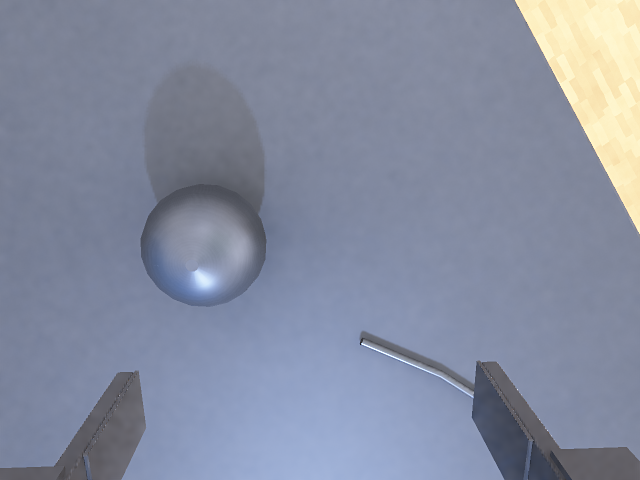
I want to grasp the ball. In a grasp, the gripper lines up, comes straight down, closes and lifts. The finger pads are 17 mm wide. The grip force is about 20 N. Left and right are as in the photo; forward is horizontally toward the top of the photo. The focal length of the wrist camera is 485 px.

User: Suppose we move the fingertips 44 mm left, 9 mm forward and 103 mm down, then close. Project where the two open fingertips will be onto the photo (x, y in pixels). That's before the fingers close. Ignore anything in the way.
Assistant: (114, 247) and (303, 243)

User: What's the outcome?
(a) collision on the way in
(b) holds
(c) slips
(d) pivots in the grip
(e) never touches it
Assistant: b
